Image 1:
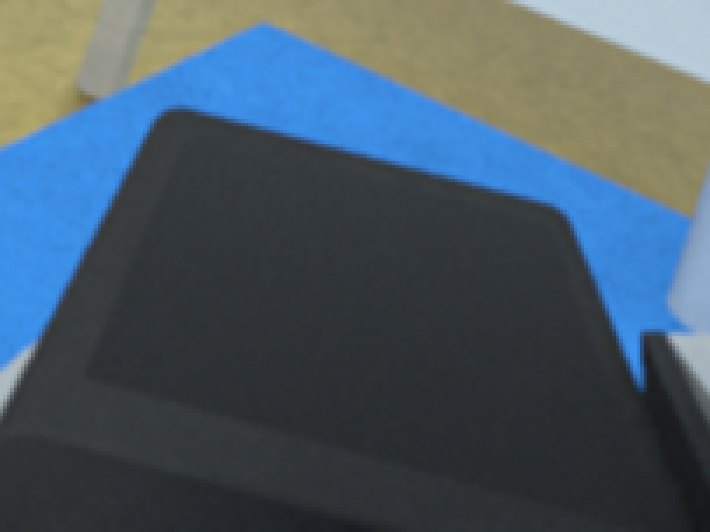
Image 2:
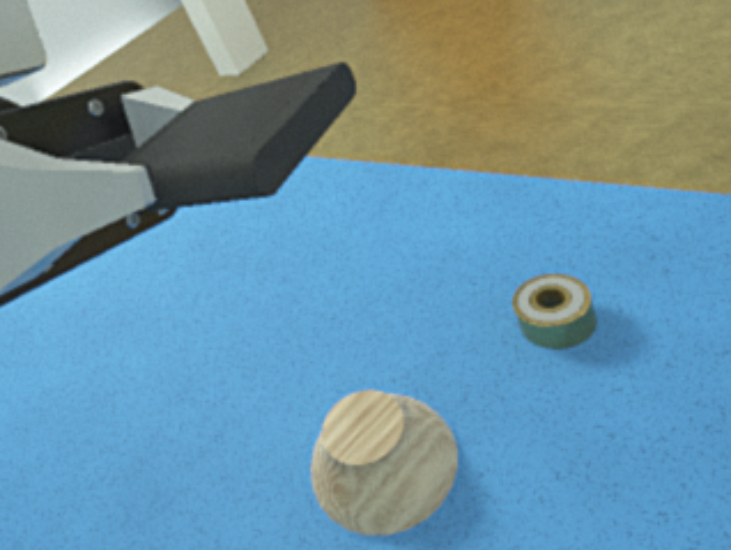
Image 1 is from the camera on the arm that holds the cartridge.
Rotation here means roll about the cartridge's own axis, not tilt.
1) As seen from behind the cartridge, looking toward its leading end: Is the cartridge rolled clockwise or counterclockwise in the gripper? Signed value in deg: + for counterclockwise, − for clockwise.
-15
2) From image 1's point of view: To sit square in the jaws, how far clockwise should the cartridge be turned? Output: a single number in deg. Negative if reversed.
-15
